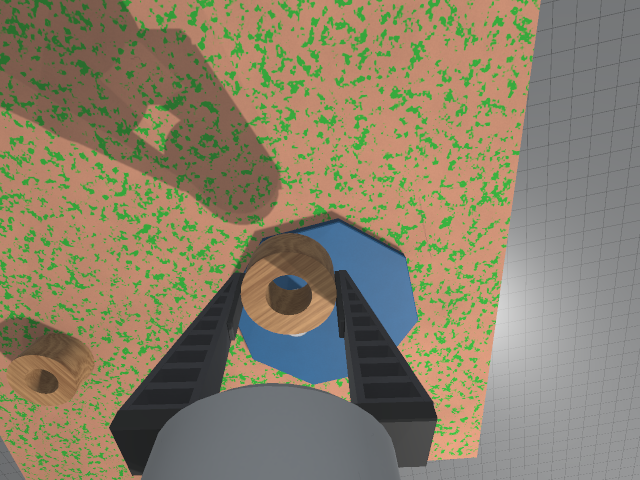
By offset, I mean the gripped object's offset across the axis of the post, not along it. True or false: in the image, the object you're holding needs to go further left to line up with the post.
False
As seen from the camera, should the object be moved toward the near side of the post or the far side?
far
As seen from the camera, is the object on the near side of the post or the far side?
near
